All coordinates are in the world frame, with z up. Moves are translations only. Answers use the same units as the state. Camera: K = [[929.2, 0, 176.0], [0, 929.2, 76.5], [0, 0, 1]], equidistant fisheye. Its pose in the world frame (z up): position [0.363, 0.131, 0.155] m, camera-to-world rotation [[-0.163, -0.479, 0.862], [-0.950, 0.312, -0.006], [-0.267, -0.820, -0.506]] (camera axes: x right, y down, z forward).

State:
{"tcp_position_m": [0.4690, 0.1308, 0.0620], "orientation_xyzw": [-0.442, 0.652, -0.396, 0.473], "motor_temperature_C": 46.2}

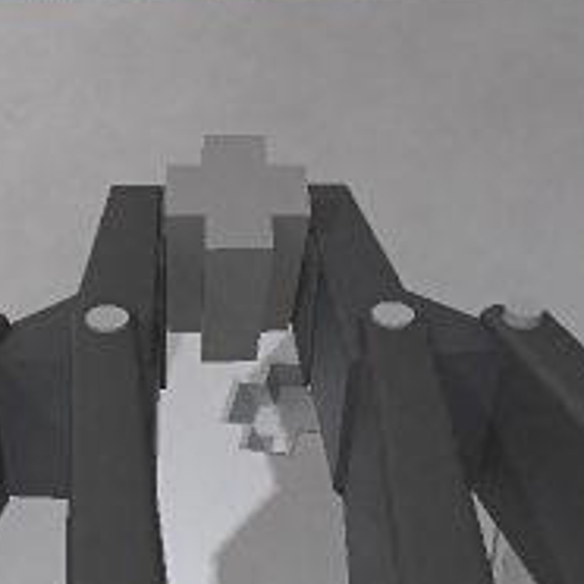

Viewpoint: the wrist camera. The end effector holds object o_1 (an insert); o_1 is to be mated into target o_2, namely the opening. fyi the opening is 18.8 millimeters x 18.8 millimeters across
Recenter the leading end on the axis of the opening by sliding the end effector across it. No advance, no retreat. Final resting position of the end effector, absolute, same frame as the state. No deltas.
[0.4704, 0.1297, 0.0622]
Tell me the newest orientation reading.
[-0.442, 0.652, -0.396, 0.473]
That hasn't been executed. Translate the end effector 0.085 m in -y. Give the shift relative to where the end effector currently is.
[0.0000, -0.0850, 0.0000]
